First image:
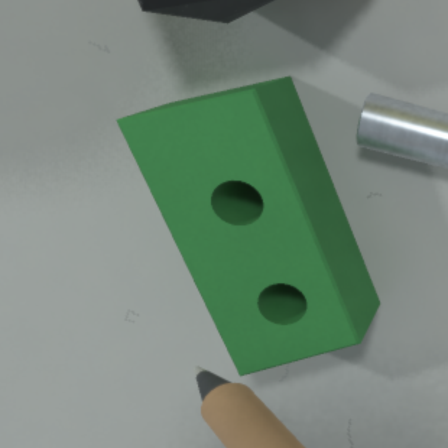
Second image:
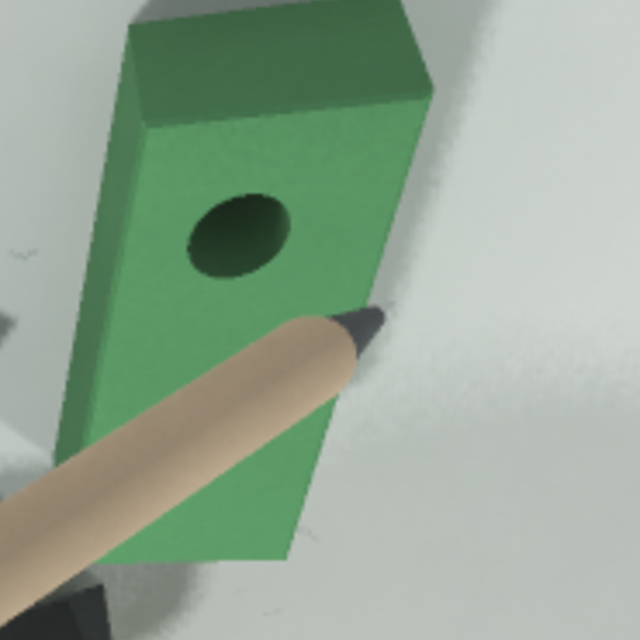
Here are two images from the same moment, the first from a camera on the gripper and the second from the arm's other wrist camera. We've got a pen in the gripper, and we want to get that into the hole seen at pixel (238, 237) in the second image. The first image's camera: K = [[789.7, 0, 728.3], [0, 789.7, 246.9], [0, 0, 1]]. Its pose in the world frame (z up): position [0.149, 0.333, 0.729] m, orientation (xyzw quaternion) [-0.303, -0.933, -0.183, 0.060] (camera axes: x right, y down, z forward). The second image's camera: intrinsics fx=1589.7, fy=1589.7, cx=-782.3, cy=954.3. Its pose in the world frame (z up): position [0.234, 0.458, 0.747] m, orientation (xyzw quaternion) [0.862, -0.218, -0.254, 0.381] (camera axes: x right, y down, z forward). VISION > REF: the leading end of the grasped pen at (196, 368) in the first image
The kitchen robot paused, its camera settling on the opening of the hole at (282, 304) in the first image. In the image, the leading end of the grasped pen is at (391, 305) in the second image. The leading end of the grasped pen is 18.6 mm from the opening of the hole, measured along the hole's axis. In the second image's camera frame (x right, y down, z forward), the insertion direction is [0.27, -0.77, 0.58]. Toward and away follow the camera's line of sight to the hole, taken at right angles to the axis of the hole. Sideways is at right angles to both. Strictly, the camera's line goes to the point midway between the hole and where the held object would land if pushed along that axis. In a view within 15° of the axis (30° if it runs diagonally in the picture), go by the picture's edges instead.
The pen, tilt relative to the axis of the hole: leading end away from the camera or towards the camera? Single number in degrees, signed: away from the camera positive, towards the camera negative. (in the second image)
25
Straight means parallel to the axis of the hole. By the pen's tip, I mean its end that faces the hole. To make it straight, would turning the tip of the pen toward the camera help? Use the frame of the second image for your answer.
Yes
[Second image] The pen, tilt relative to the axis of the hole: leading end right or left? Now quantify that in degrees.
Right, 25°
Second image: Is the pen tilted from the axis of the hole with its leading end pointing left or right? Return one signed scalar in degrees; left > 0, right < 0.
-25
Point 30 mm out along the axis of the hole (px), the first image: (229, 370)
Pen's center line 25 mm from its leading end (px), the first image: (246, 425)
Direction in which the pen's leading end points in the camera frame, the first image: [-0.74, -0.28, 0.62]
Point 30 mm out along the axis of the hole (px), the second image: (270, 399)
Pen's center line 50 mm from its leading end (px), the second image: (107, 492)
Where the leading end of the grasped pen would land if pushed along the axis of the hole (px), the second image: (362, 208)
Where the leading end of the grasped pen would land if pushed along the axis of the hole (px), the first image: (233, 327)
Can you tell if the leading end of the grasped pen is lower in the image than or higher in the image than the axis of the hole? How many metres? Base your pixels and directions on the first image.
Lower, 0.004 m
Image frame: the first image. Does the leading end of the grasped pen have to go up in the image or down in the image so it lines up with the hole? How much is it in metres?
Up, 0.004 m
